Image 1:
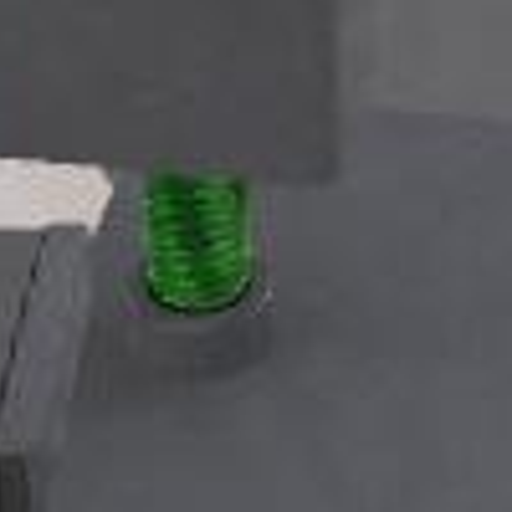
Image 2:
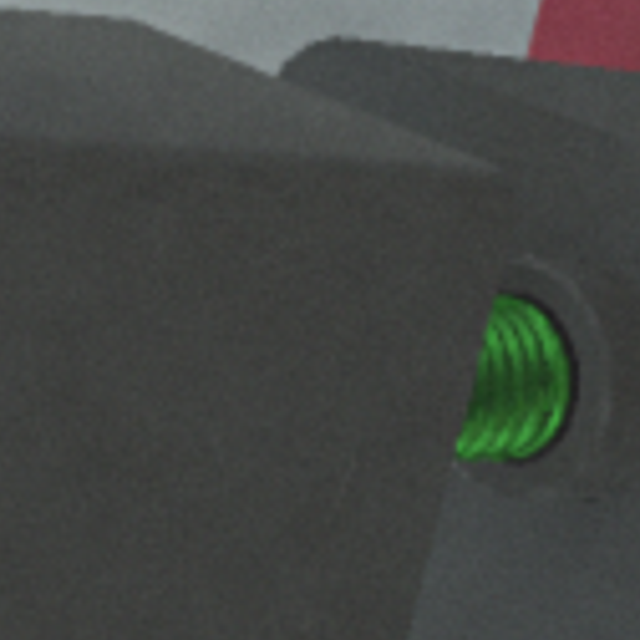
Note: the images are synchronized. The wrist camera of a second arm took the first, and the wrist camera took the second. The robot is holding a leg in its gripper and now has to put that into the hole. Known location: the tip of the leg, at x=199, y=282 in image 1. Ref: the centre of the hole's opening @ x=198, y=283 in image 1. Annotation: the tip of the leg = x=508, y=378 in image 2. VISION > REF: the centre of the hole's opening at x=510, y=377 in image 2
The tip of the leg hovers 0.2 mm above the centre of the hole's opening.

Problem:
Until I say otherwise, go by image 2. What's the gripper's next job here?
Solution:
It's lined up and straight, so slide it straight in.
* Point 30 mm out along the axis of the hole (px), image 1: x=188, y=16
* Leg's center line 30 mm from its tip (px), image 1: x=188, y=15
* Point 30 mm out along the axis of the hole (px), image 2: x=145, y=369
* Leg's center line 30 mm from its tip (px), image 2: x=142, y=369
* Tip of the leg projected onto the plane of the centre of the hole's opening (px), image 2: x=509, y=378
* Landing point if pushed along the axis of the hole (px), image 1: x=199, y=283
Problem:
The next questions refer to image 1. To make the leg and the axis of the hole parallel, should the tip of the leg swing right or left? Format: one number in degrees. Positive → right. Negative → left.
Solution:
0
